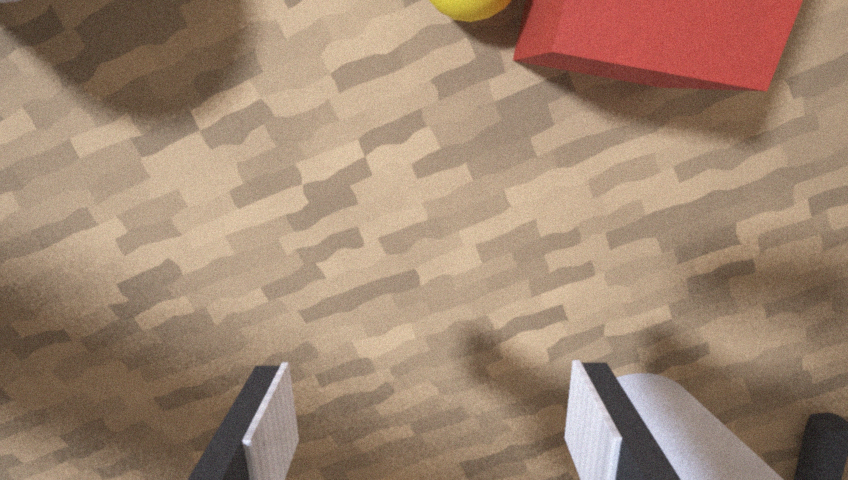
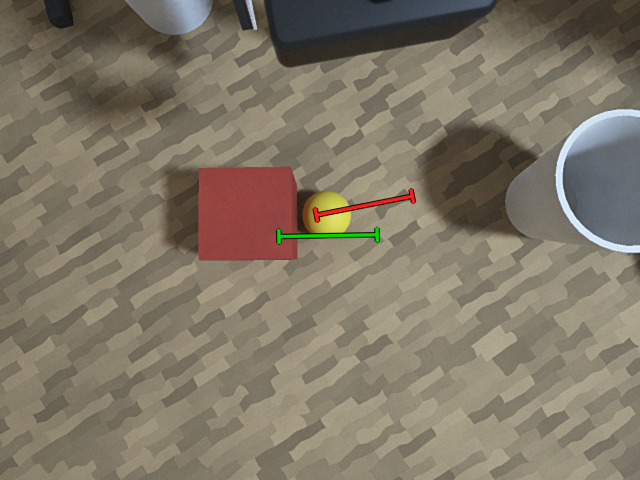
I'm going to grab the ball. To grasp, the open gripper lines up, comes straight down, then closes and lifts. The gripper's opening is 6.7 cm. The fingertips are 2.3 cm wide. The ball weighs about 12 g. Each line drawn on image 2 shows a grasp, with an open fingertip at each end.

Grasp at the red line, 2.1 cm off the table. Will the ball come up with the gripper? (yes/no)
no
